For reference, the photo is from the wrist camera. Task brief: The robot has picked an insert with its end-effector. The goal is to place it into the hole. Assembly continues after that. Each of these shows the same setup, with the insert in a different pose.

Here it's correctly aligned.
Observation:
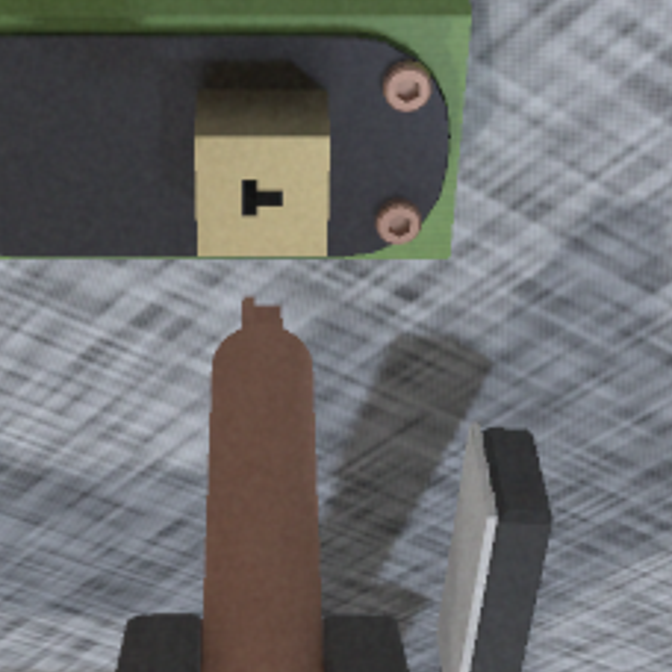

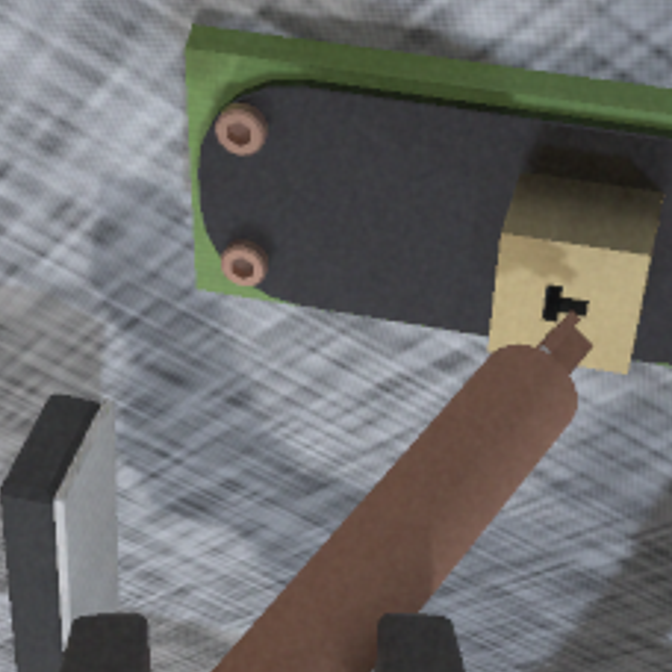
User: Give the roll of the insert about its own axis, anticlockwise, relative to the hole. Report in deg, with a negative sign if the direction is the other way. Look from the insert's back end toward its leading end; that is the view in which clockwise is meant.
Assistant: -31
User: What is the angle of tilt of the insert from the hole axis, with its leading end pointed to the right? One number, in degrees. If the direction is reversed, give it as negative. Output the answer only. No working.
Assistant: 17
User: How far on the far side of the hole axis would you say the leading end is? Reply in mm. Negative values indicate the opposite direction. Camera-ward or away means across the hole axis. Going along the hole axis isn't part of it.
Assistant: -2.2
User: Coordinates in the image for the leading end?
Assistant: x=575, y=334
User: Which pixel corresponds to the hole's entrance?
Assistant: x=565, y=305

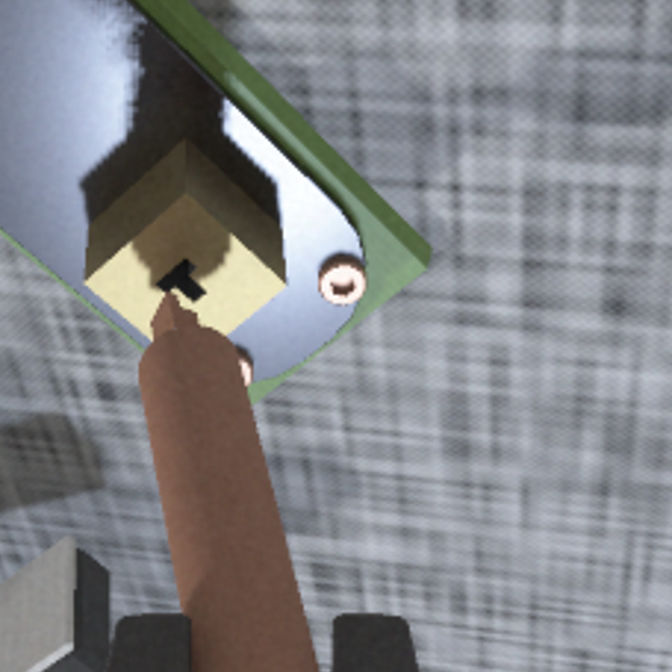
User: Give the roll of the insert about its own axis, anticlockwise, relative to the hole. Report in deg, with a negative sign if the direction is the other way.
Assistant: 20
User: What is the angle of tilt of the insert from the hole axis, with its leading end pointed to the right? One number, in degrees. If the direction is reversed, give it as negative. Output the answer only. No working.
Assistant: -7
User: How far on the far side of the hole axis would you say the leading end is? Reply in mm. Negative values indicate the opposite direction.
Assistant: 1.3
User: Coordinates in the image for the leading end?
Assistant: x=175, y=311
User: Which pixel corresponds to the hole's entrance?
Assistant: x=185, y=284

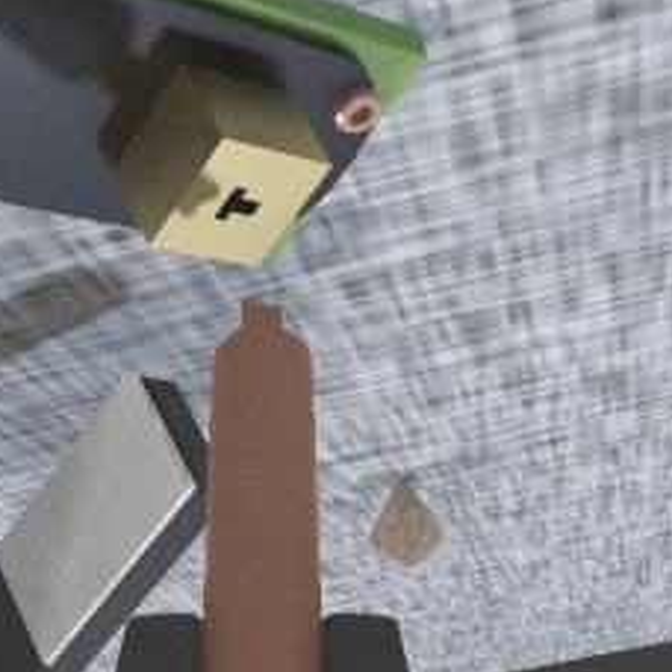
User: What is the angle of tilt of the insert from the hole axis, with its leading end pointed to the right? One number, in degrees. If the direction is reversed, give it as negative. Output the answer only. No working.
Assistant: 15
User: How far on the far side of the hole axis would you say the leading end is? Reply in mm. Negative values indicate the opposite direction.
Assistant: 2.0
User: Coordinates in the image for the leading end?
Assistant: x=262, y=311
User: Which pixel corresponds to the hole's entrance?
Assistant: x=240, y=206

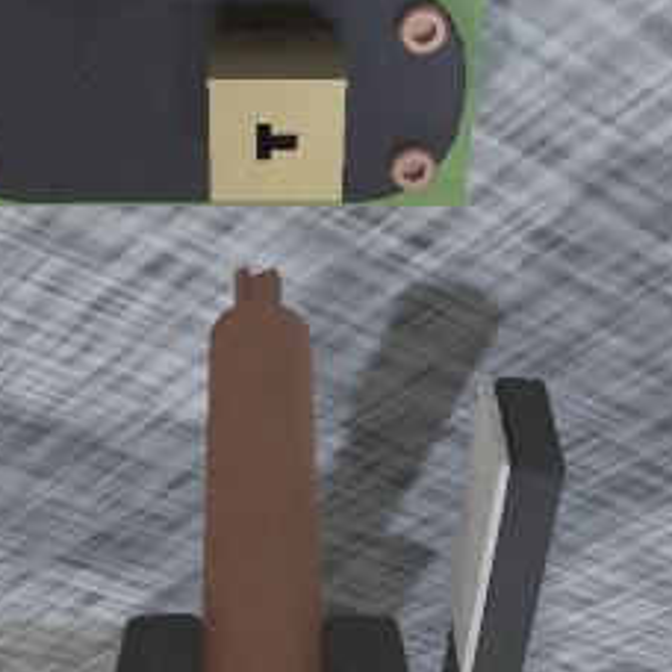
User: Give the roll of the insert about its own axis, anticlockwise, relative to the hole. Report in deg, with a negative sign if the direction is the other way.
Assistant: 21
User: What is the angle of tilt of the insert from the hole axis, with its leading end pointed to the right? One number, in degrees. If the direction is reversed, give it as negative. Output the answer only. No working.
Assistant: 0
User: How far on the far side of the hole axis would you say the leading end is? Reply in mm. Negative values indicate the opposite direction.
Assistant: 0.7
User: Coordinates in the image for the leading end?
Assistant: x=260, y=278
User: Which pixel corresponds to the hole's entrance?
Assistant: x=276, y=142

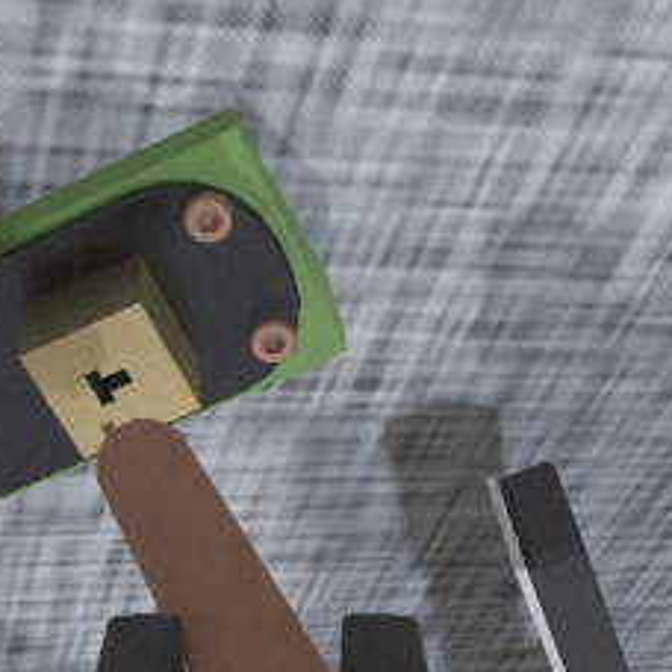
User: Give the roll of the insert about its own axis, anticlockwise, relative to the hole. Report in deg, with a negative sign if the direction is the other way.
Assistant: -1
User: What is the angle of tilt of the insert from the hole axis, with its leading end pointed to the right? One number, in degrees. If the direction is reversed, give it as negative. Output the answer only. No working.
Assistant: -11
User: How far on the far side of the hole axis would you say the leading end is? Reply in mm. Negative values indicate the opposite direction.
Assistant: 0.3
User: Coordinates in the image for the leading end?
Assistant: x=125, y=431
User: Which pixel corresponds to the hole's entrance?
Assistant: x=111, y=383

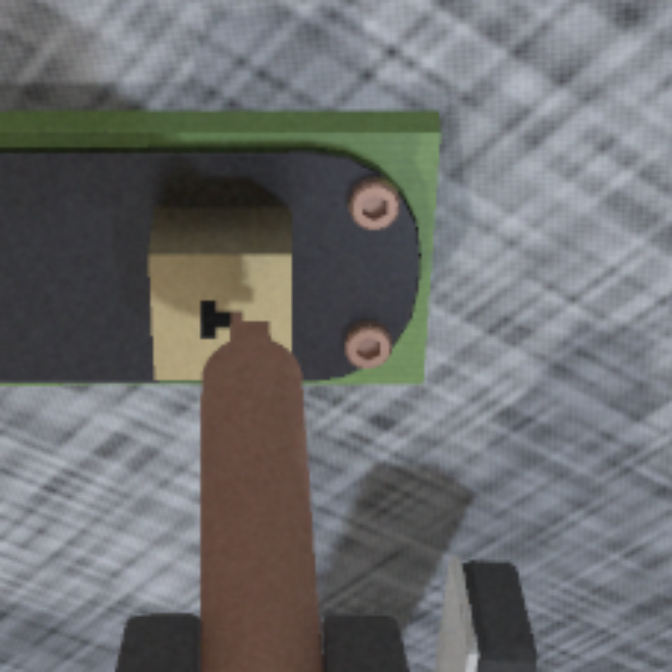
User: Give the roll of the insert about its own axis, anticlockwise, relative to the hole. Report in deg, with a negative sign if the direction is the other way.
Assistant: -4
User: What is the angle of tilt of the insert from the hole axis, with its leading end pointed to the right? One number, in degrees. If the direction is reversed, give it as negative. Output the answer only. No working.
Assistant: -1
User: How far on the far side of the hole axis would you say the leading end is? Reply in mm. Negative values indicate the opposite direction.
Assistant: -1.6
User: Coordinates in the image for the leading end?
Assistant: x=249, y=327
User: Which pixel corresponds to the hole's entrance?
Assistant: x=221, y=319

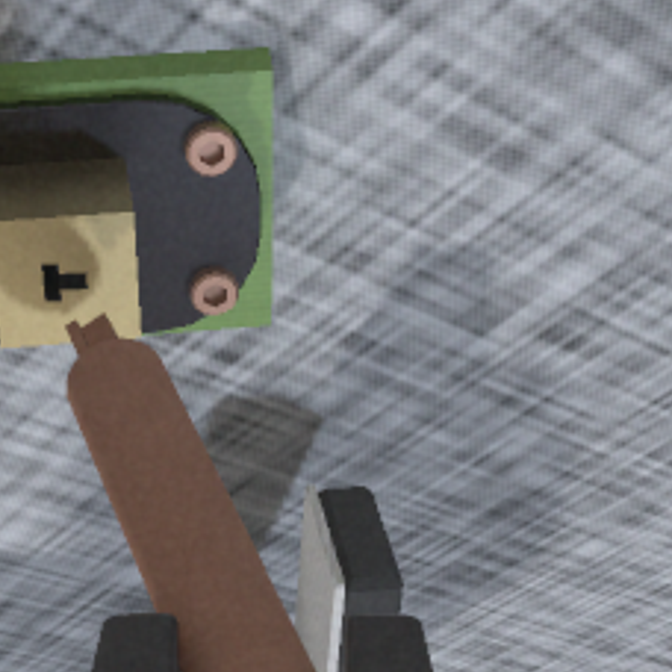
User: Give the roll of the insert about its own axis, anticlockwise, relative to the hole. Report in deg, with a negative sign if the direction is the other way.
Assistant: 27
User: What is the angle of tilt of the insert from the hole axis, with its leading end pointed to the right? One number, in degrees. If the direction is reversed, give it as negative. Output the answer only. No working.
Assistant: -10
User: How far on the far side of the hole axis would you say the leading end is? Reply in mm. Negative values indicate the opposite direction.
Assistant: 2.8
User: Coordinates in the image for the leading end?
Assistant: x=91, y=328
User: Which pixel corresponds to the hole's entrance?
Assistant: x=65, y=282
